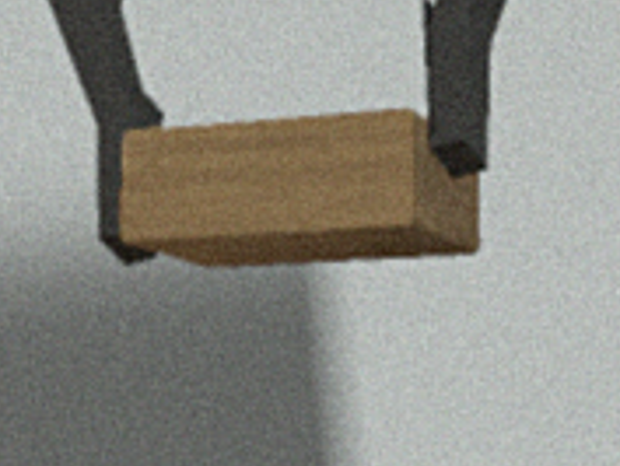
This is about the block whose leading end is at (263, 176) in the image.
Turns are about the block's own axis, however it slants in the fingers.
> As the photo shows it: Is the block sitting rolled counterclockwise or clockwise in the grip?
clockwise
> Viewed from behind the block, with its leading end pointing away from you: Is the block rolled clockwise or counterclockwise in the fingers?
counterclockwise
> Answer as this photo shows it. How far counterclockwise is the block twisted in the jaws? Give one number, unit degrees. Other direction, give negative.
-11
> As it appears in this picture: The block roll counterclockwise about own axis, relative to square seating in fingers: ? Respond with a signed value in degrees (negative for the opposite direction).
-11
